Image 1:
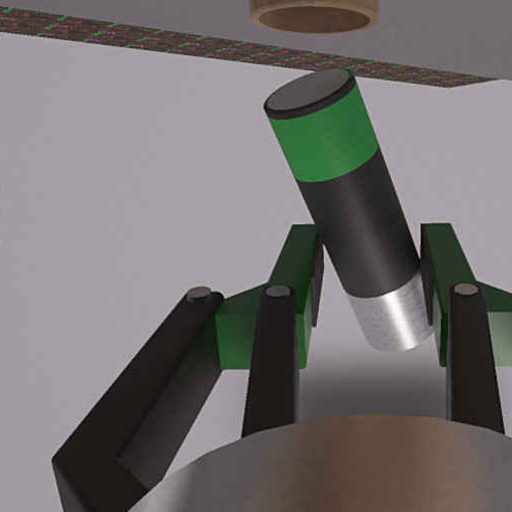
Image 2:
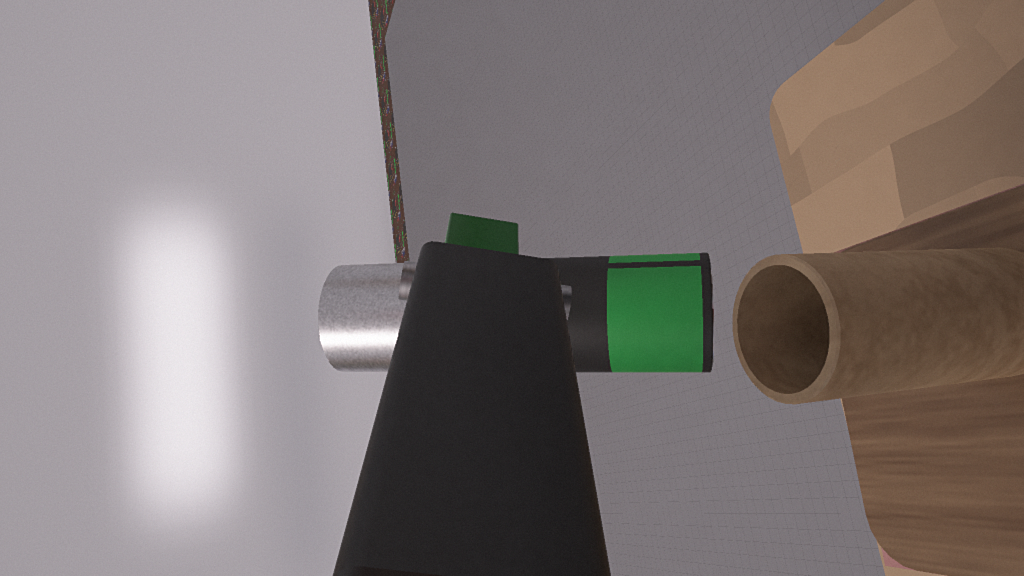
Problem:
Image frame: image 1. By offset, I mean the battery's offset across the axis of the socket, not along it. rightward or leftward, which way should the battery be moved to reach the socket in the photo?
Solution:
rightward

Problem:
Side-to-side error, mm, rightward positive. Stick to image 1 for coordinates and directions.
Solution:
-1.8 mm

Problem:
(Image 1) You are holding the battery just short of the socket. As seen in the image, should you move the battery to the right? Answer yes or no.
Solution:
Yes

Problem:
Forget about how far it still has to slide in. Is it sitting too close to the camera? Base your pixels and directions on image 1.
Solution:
No

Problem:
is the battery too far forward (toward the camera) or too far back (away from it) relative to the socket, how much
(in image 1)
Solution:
too far back, 3.7 mm

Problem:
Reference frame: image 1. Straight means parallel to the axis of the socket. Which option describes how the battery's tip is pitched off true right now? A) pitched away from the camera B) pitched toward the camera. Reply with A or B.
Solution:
B

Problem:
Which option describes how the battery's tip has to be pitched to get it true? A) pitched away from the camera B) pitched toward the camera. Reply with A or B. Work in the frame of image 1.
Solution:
A

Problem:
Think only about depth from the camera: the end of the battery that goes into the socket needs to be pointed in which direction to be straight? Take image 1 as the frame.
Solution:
Away from the camera

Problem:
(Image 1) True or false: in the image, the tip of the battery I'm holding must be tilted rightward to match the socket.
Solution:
True
